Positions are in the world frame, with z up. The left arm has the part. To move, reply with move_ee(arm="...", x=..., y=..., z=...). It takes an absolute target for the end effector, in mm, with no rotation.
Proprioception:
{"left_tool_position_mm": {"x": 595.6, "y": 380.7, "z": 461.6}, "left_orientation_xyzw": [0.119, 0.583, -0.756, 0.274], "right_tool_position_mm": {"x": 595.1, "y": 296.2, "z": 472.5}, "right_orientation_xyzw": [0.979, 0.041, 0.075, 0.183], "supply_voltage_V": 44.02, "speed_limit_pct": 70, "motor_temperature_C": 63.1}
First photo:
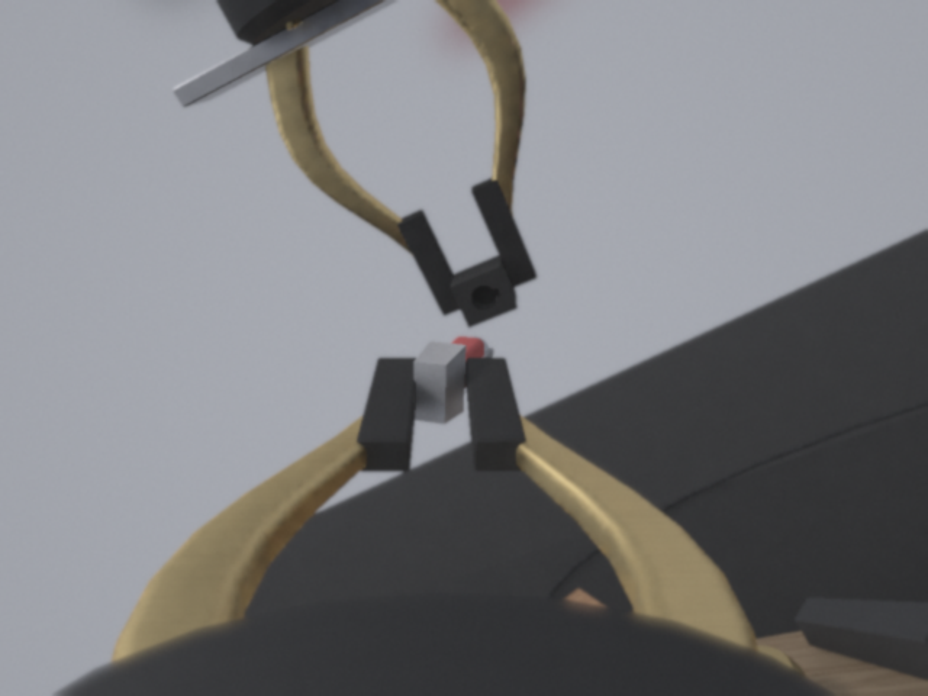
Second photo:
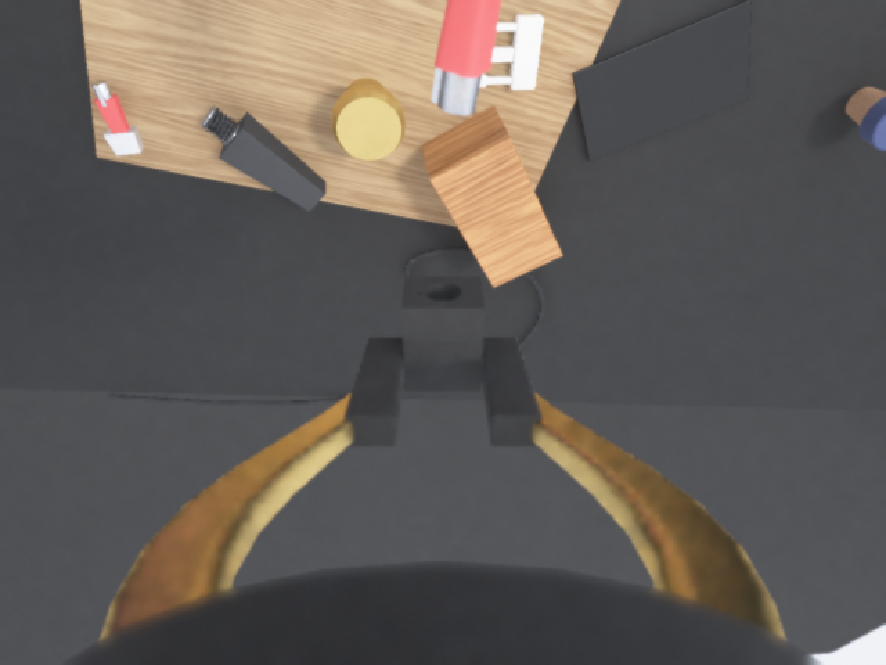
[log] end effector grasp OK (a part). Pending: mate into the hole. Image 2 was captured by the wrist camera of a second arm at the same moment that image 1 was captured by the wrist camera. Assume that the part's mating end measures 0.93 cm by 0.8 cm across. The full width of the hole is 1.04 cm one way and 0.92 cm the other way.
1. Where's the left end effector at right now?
{"x": 595.6, "y": 380.7, "z": 461.6}
